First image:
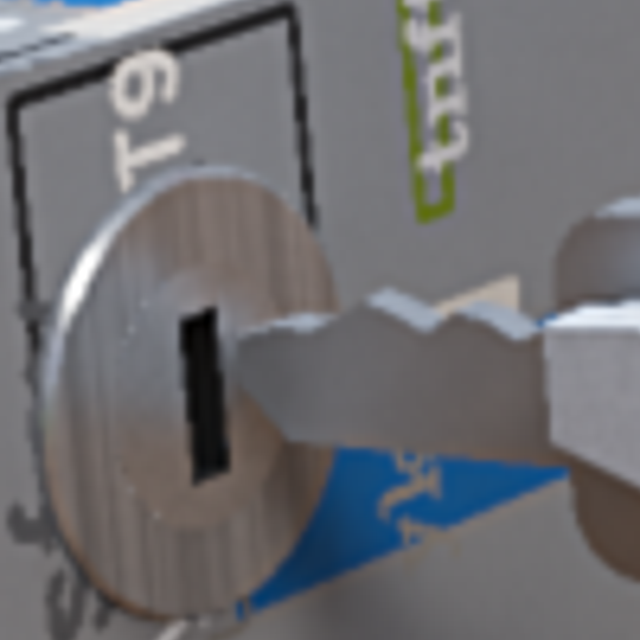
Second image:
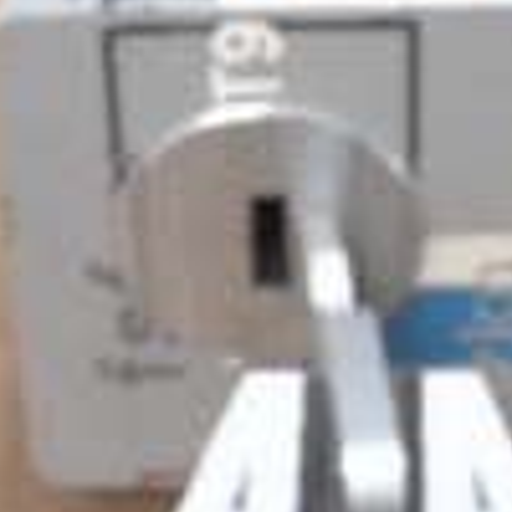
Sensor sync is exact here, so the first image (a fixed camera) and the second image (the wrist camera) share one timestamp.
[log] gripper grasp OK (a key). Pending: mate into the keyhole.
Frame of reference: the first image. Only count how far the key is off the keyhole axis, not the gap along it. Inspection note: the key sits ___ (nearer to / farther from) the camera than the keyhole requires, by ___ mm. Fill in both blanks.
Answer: Farther from, 3.1 mm
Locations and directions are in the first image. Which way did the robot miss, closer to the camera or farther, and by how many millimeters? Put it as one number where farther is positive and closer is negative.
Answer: +3.1 mm
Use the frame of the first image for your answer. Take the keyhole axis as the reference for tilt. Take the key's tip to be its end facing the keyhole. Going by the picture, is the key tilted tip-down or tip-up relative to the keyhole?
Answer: tip-down
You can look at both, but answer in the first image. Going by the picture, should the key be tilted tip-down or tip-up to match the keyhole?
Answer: tip-up
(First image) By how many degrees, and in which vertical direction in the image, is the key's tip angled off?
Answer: 2° down
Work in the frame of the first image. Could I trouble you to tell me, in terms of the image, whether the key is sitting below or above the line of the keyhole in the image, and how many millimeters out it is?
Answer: Above, 2.6 mm
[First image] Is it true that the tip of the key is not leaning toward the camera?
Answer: No
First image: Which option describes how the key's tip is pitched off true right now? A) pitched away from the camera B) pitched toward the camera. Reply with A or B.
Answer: B
